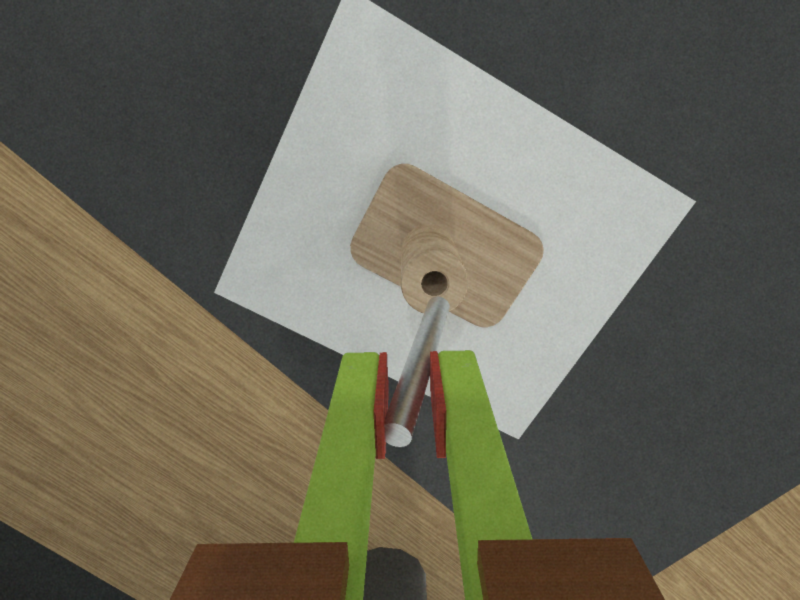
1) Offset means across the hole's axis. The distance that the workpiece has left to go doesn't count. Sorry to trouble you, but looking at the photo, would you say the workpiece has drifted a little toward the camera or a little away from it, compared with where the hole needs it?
away
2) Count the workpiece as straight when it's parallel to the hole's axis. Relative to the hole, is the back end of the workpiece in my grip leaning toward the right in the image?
No
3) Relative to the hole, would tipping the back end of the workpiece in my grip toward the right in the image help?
Yes
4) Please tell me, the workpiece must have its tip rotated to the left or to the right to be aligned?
To the left.
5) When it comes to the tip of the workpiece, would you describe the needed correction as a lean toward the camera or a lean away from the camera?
Away
